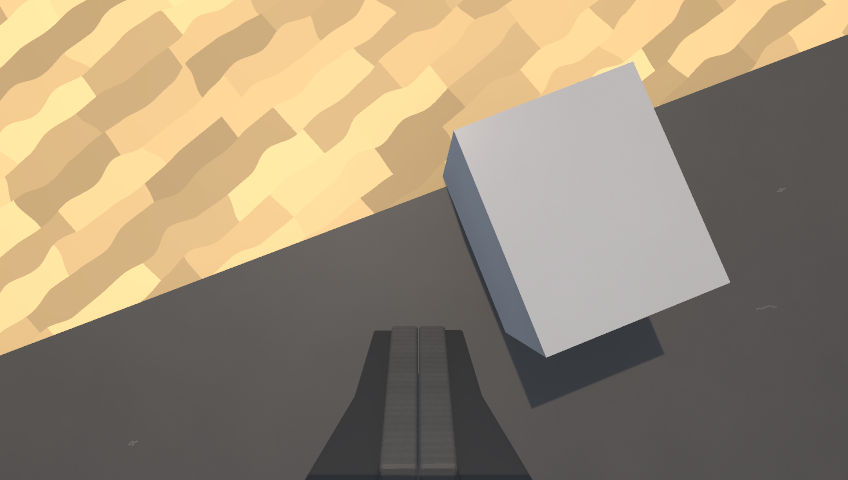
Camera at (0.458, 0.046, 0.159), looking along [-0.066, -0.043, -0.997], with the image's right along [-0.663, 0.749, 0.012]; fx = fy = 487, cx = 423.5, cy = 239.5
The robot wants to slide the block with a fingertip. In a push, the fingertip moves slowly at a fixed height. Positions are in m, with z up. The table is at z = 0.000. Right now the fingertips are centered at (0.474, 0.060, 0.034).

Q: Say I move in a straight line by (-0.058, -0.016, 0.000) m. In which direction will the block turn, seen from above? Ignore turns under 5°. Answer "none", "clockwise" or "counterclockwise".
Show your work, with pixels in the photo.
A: The push goes from (418, 366) to (520, 154).
In the photo, it goes mostly up.
The center of mass is at (558, 219). Projected to the push's height, it's at (569, 214).
The push's line passes left of the center of mass.
Pushing up, left of the center of mass, turns it clockwise.
Answer: clockwise

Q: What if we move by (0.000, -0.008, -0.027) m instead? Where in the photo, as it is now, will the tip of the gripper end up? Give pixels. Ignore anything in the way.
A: (398, 334)

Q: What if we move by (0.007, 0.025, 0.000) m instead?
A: (476, 456)

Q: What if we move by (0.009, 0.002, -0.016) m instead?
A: (402, 386)

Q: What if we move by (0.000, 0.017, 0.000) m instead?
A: (468, 411)

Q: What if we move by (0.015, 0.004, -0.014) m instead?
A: (393, 407)
